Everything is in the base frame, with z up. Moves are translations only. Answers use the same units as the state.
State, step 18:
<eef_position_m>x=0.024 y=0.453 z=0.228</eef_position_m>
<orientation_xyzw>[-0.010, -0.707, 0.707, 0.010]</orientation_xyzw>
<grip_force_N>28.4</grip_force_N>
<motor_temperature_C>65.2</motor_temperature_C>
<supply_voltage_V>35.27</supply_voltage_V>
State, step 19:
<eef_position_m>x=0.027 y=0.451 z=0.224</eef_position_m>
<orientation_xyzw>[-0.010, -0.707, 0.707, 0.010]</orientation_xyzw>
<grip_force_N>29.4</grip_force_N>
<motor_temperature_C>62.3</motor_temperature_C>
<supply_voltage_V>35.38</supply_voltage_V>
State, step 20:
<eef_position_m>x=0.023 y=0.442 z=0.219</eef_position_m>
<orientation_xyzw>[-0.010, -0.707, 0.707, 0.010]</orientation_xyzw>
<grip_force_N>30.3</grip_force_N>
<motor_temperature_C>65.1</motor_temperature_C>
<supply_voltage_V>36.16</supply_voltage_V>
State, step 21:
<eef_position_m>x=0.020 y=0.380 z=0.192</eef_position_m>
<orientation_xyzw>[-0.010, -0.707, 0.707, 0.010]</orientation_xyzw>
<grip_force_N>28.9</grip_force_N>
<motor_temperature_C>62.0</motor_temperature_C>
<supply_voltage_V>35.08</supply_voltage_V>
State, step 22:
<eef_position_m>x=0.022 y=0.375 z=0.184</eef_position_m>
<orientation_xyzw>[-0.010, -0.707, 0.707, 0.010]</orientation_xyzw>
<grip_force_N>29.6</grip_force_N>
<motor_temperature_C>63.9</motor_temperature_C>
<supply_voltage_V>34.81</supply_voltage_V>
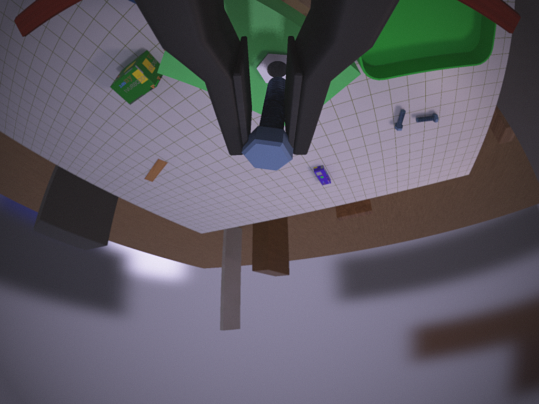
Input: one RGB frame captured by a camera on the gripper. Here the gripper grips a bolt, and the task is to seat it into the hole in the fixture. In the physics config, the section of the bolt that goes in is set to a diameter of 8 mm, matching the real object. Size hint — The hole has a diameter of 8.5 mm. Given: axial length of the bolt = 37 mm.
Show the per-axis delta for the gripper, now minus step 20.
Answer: x=-0.001 y=-0.067 z=-0.035

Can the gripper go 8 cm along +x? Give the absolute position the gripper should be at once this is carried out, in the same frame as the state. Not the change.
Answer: x=0.102 y=0.375 z=0.184
